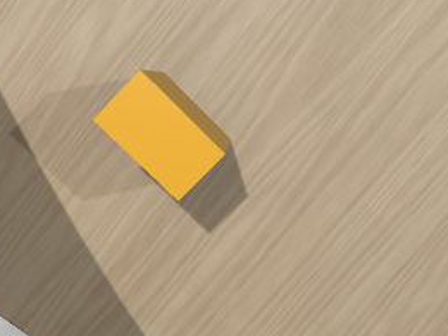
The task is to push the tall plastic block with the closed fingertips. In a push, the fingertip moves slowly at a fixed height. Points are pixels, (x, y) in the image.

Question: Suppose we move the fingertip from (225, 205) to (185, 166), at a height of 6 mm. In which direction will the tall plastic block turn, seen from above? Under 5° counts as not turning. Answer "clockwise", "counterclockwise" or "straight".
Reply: clockwise
